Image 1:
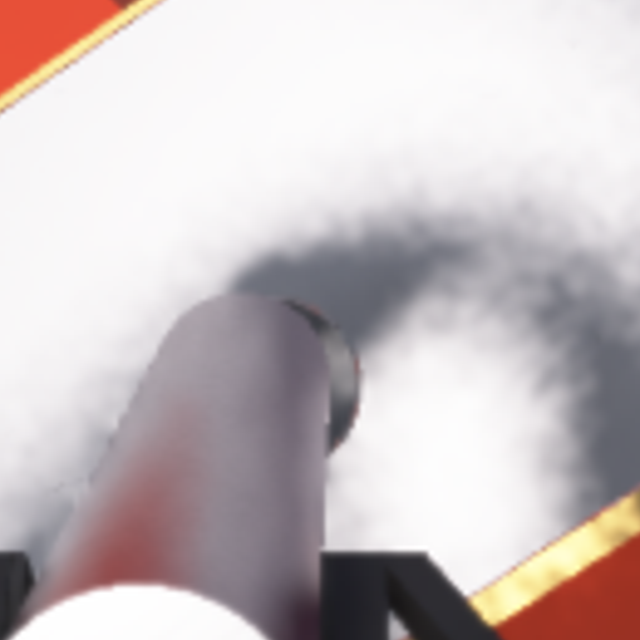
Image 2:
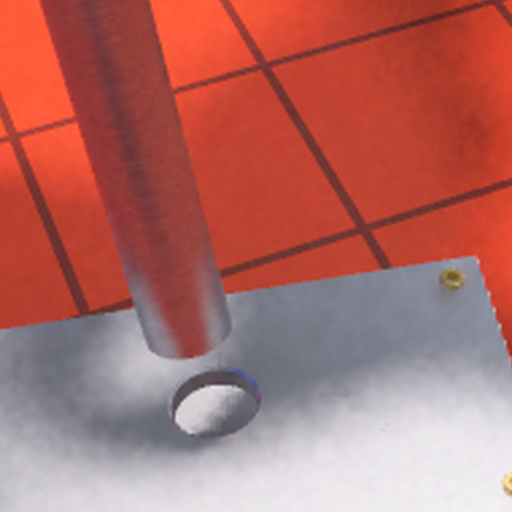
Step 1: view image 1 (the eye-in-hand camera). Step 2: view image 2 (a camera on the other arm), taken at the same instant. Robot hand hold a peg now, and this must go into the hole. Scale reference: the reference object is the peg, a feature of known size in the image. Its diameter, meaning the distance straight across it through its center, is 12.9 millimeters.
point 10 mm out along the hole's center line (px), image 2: [207, 359]
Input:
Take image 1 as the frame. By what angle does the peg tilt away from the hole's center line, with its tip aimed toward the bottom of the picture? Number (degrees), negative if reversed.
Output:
-4
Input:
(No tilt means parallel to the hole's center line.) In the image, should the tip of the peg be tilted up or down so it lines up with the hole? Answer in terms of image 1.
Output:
down
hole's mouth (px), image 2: [214, 401]
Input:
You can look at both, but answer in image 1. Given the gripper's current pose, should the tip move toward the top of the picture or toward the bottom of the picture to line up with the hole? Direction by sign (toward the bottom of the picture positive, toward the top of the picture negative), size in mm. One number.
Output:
2.1
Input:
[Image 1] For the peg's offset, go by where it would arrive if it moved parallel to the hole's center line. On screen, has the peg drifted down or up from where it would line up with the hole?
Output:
Up
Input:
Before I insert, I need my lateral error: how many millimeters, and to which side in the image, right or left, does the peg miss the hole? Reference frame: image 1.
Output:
0.9 mm, right
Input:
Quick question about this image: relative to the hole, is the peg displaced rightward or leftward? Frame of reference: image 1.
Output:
It's displaced rightward.
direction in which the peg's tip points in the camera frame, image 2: [0.13, 0.73, 0.67]
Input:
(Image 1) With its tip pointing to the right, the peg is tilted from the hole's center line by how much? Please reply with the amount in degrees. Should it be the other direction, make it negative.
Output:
-8
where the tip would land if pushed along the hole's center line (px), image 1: [284, 359]
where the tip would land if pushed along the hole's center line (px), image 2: [203, 409]
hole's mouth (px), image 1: [272, 385]
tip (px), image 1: [241, 380]
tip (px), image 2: [188, 330]
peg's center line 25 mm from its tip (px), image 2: [148, 190]
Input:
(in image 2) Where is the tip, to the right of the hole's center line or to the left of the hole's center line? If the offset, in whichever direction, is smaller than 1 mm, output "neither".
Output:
left
